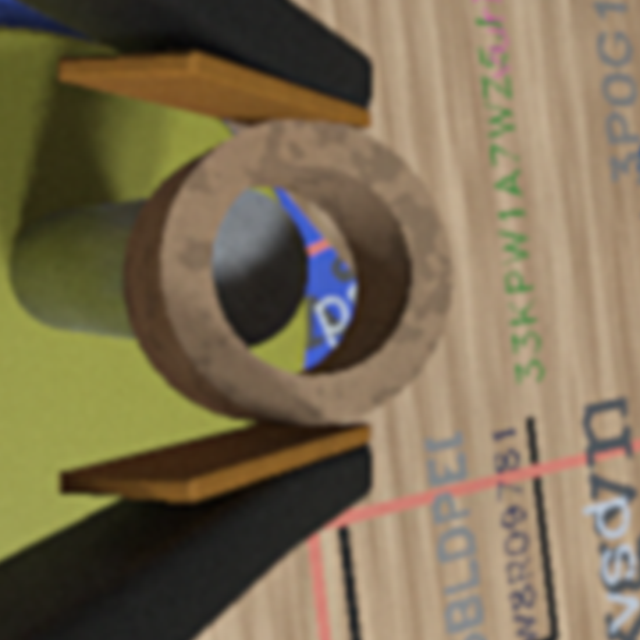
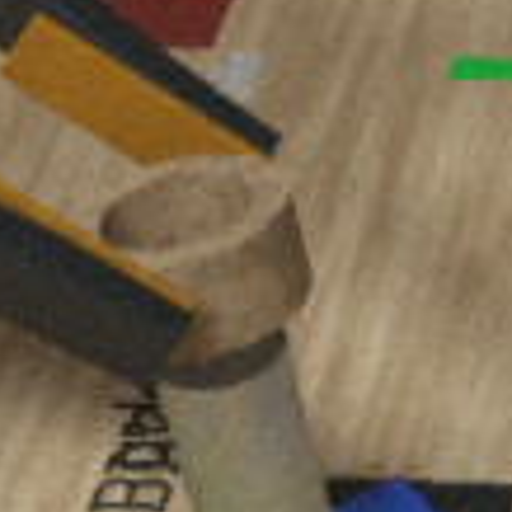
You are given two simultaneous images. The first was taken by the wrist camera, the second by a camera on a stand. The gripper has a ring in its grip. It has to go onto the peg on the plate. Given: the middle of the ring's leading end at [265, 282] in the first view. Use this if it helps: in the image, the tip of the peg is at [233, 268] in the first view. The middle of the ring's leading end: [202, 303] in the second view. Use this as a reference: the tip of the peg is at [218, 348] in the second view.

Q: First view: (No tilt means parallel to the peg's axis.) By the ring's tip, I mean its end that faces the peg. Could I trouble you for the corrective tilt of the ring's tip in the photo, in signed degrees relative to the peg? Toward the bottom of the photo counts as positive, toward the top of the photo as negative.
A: -5°
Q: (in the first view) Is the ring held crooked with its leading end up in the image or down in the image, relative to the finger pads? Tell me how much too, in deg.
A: down, 5°
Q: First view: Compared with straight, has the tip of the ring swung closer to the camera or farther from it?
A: farther
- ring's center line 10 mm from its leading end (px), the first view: [302, 273]
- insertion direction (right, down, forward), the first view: [-0.59, 0.00, 0.81]
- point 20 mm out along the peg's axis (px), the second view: [185, 221]
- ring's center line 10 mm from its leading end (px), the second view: [183, 235]
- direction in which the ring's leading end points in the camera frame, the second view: [0.17, 0.82, 0.55]
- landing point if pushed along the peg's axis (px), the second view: [216, 354]
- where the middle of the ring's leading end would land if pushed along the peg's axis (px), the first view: [234, 281]
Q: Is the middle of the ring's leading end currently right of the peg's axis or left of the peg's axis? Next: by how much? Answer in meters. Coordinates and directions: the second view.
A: left, 0.0005 m
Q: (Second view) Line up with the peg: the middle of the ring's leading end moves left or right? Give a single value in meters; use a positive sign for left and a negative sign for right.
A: -0.0005
